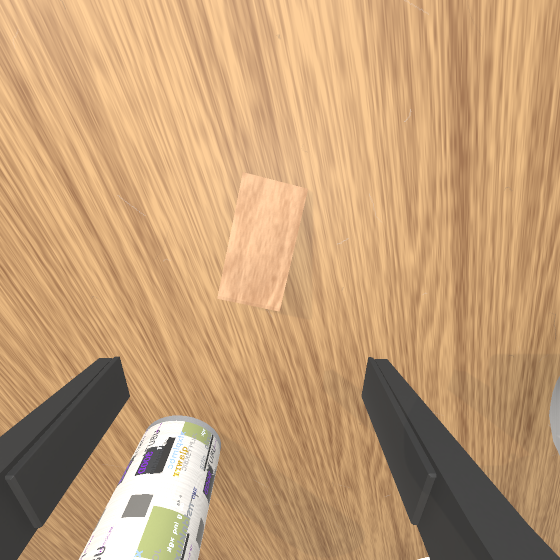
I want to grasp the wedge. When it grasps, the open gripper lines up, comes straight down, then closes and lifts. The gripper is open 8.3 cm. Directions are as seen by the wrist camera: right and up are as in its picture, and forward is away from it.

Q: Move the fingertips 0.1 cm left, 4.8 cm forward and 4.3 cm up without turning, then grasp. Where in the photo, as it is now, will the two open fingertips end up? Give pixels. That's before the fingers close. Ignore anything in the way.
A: [178, 262] and [333, 264]

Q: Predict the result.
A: The fingers miss it, and close on air.
